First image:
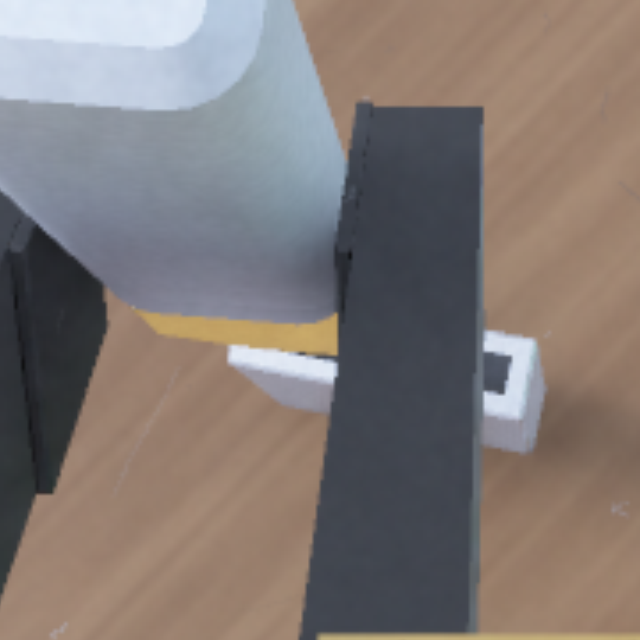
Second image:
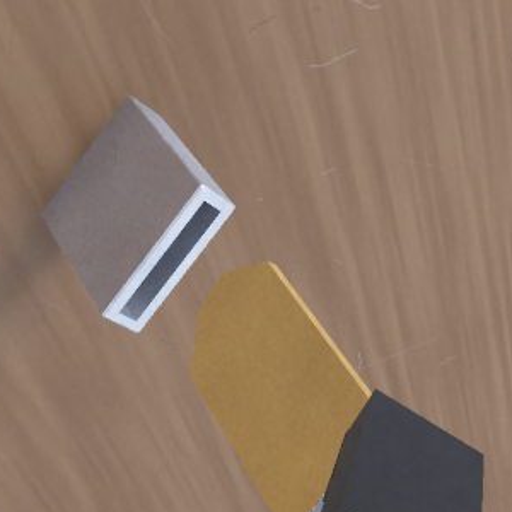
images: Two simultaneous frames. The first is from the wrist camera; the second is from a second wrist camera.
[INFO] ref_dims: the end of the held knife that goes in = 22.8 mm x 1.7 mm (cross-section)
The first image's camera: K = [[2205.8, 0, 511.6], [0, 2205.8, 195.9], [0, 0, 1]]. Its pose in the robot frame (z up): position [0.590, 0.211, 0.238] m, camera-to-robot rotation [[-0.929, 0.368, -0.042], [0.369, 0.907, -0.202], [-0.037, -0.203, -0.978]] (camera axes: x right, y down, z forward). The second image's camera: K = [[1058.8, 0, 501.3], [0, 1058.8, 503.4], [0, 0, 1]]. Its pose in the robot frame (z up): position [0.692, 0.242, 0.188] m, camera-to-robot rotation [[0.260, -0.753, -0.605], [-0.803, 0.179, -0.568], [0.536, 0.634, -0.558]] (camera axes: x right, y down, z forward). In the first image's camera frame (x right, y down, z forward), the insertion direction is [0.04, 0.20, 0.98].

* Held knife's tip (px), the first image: (304, 347)
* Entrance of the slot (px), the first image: (381, 351)
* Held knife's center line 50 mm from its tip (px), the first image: (234, 241)
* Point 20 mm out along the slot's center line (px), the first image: (359, 320)
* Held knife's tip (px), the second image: (213, 293)
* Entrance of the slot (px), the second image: (169, 262)
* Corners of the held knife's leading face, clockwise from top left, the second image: (223, 273), (228, 275), (203, 312), (198, 311)
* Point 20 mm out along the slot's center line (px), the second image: (213, 324)
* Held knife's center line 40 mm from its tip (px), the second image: (319, 452)
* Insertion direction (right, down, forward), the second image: [-0.54, -0.63, 0.56]
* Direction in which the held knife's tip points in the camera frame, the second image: [-0.52, -0.66, 0.54]
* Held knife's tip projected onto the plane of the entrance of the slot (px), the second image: (169, 234)
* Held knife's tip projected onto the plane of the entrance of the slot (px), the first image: (330, 375)
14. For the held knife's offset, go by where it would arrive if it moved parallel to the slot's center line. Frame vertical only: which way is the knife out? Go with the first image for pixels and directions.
Toward the bottom
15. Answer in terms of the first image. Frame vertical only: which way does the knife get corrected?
Toward the top
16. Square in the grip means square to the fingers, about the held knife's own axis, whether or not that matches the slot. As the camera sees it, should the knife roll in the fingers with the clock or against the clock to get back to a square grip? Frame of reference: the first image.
against the clock
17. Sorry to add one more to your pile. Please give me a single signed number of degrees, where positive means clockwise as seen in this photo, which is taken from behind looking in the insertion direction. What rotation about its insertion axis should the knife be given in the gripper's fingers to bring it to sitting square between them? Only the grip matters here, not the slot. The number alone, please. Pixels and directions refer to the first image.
-5
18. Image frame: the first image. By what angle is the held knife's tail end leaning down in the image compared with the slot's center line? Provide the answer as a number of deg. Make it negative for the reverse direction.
0
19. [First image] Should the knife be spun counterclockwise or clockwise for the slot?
Clockwise
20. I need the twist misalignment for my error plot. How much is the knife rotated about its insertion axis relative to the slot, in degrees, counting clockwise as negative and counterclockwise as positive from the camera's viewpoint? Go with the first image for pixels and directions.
7°
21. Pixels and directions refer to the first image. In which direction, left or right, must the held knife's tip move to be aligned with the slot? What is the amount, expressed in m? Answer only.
Right, 0.0049 m
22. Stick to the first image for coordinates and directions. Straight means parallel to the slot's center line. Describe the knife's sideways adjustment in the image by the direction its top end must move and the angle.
Left, 2°
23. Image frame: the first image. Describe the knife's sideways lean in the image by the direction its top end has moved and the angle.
Right, 2°
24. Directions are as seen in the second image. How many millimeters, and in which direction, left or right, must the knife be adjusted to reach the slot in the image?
2.9 mm, left
